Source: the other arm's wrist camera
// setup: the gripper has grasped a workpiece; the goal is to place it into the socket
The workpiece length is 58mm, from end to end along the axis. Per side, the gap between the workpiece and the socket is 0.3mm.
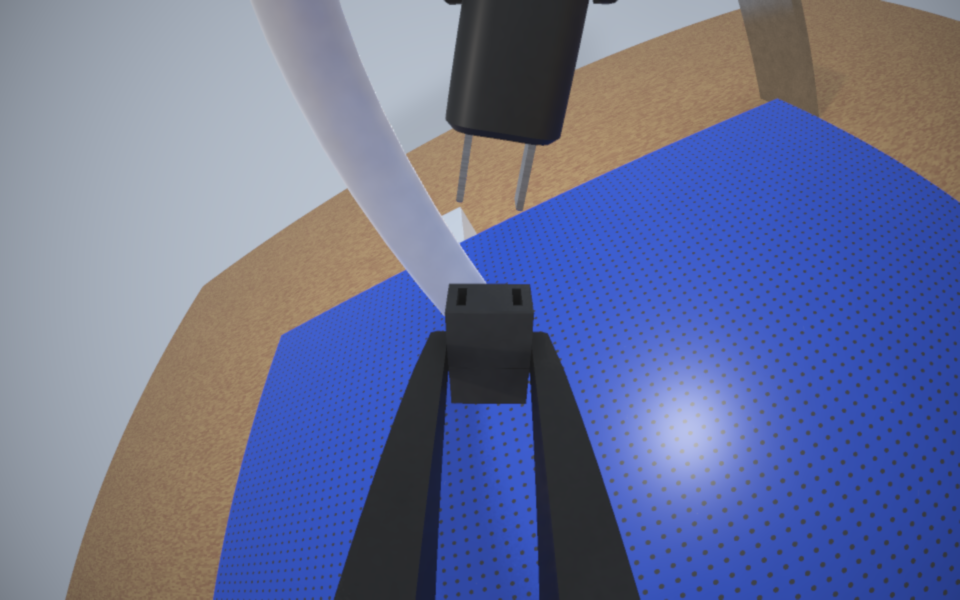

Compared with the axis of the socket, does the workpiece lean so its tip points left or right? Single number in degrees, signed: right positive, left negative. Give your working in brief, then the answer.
Tip at [489, 201]
30 mm back along its center line: [513, 63]
If it were straight, that would be at [490, 61]
The difference has a component of 23.1 px right
At about 5.18 px/mm, that's 23.1 / 5.18 = 4.5 mm
Its rear end leans asin(4.5 / 30) = 9° that way, so its tip points left
Answer: -9
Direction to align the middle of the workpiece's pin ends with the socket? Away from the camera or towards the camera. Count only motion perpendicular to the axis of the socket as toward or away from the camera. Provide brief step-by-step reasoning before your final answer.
Tip at [489, 201], socket at [489, 296]
Gap along the axis ≈ 21.2 mm
Pushed straight in, it lands at [488, 284]
Its miss has a component of 12.5 px away from the camera
Scale that way ≈ 2.36 px/mm
Offset = 12.5 / 2.36 = 5.3 mm
Answer: Towards
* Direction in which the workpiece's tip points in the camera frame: [-0.15, 0.83, 0.54]
